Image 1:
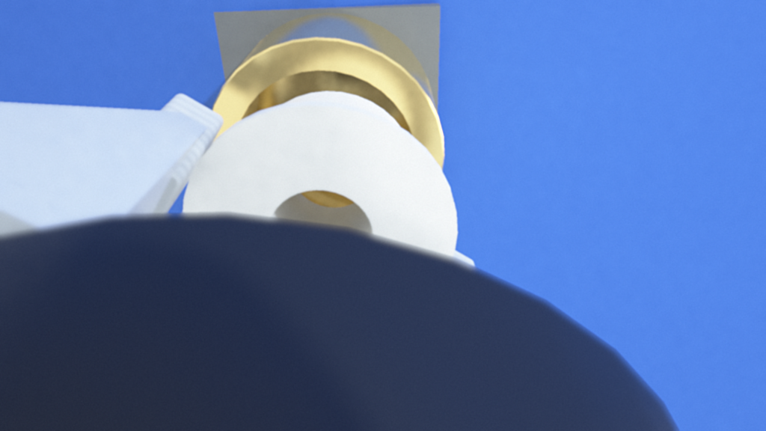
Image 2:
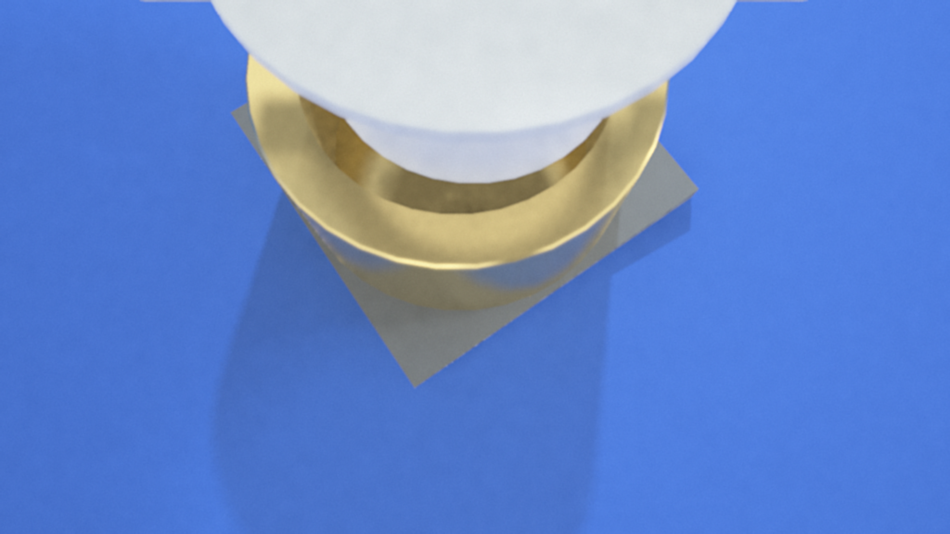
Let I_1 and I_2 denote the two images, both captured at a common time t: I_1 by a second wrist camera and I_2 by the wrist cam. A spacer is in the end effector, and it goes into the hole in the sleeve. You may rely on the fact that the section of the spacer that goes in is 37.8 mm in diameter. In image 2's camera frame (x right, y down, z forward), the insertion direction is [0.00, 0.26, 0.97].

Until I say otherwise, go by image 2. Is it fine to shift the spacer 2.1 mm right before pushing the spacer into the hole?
No. That move goes the wrong way. Move the spacer 2.1 mm left. Then slide it straight in.
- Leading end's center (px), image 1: (332, 170)
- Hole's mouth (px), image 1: (325, 159)
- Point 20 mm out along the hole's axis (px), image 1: (317, 199)
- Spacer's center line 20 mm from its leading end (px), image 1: (324, 214)
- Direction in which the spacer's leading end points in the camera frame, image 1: [0.00, -0.50, 0.87]
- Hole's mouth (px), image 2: (457, 62)
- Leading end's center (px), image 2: (473, 42)
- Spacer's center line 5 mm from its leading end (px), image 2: (473, 19)
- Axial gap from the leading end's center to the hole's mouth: 4.3 mm
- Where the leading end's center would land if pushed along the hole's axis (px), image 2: (473, 61)
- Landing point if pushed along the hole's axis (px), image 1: (333, 163)
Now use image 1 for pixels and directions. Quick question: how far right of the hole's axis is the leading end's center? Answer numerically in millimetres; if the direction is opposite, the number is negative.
2.1
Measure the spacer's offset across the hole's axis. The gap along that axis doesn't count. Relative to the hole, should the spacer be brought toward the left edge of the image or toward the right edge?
It should be brought toward the left edge.
